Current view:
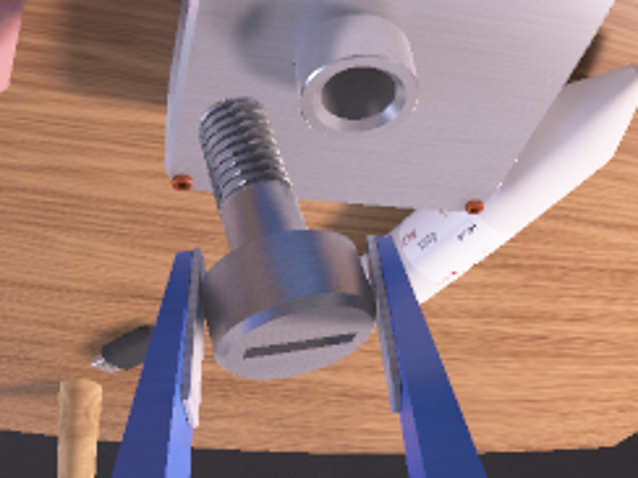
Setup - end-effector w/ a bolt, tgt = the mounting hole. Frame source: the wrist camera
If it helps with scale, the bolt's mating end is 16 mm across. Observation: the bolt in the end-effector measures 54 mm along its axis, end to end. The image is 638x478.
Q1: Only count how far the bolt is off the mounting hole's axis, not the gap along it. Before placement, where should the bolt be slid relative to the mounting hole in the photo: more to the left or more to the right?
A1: It should be slid more to the right.

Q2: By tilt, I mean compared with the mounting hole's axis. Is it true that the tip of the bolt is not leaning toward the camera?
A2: No

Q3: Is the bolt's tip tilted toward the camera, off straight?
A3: Yes.

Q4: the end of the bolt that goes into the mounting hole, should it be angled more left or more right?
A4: right

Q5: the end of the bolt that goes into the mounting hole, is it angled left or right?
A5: left

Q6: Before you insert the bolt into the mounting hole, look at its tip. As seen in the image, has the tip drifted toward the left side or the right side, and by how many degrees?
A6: The left side, 12 degrees
